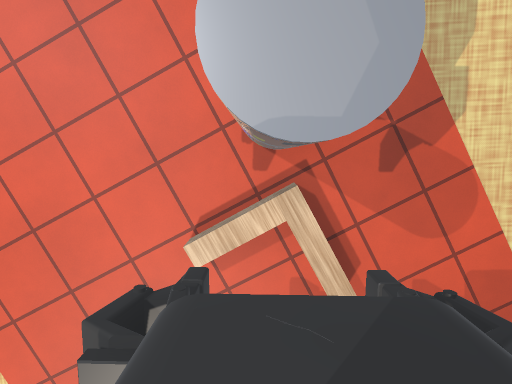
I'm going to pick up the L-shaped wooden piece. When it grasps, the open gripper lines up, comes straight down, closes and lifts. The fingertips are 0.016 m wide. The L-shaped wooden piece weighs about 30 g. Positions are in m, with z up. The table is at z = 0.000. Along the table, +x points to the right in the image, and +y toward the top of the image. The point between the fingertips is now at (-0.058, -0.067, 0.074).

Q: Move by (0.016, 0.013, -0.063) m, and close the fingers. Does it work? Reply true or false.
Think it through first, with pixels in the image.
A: Open fingertips: (249, 226) and (358, 228)
Their height above the table: 0.011 m
Way in: a finger hits the L-shaped wooden piece at (247, 217).
Answer: false

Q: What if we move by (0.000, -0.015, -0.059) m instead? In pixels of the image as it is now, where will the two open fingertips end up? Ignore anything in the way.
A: (224, 269) and (333, 271)

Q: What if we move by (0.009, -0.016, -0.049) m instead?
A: (237, 277) and (352, 279)

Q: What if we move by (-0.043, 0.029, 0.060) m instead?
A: (2, 279) and (282, 283)

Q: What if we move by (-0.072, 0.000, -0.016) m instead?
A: (76, 272) and (214, 275)
